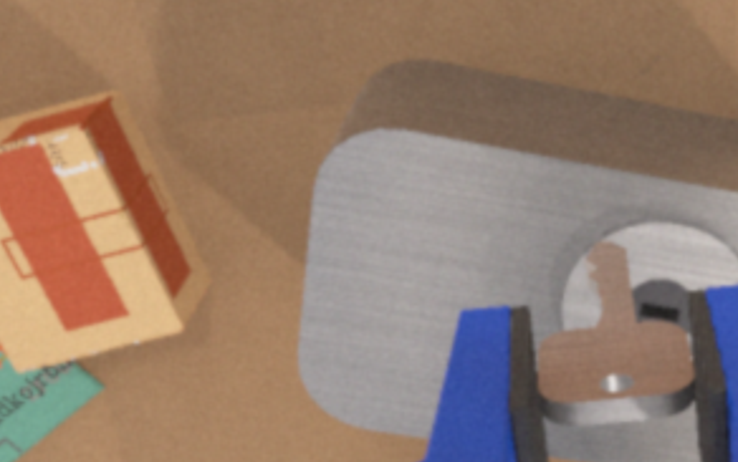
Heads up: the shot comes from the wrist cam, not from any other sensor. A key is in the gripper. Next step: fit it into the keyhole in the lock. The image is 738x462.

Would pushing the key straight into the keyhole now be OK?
No. Swing the key's back end 3° left, pivoting on its tip. Turn it 15° clockwise, as seen from its back end. Move the key 8.4 mm right and 20.2 mm away from the camera. Then slide it straight in.
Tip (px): [604, 248]
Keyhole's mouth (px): [659, 312]
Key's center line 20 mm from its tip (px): [610, 312]
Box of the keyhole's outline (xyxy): [638, 302, 681, 322]
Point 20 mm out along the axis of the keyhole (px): [662, 373]
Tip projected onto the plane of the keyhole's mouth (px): [606, 195]
